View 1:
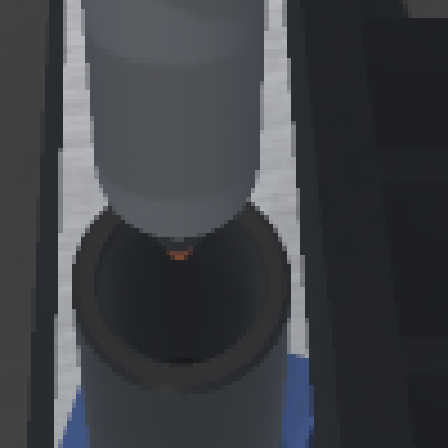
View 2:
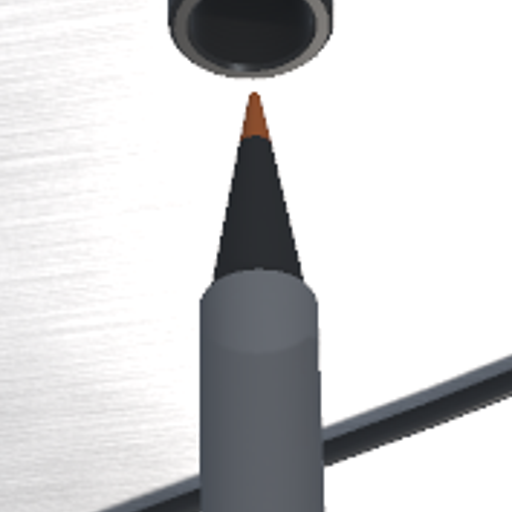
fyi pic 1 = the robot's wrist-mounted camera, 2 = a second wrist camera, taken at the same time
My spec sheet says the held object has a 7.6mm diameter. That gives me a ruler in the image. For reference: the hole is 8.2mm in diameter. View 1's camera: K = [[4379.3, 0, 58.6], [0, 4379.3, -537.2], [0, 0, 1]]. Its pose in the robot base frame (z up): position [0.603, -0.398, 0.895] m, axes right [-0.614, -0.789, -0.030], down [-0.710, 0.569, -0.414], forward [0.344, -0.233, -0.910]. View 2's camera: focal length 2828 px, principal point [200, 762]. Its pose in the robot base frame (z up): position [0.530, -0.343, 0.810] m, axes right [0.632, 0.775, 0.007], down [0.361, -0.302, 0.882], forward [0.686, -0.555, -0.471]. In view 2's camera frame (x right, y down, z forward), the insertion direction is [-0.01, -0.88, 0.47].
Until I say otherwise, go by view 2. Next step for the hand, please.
It's lined up and straight, so guide it straight in.

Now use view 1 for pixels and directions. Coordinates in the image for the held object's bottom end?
[178, 252]

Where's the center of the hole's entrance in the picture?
[181, 282]

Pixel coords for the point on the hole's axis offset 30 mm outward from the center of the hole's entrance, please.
[178, 119]

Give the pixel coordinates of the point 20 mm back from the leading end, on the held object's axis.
[176, 143]

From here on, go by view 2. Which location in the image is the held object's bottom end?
[254, 96]

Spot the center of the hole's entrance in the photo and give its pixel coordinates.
[251, 27]

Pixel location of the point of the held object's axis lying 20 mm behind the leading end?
[259, 337]

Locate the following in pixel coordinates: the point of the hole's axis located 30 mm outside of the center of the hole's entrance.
[258, 387]

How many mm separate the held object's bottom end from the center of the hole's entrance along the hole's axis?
6.1 mm

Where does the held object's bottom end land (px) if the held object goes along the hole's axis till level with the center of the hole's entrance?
[252, 27]

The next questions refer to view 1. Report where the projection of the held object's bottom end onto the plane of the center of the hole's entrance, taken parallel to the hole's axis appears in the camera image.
[179, 282]

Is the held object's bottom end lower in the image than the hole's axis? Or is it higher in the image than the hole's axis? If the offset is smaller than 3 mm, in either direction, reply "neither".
neither
